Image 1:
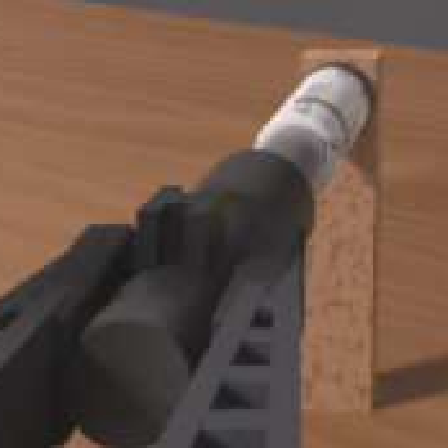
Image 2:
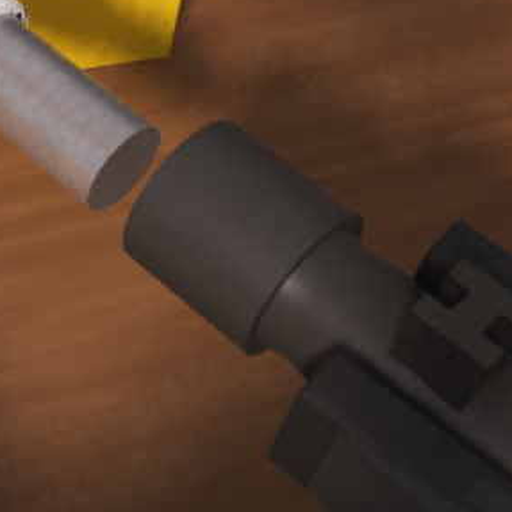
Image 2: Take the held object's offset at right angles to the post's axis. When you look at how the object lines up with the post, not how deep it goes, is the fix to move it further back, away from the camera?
Yes
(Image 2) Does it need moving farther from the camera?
Yes.
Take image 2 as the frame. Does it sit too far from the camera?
No.
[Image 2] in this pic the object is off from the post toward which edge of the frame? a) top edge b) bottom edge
a
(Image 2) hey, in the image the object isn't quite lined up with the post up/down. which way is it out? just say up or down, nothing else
up
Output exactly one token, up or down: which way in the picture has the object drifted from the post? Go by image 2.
up
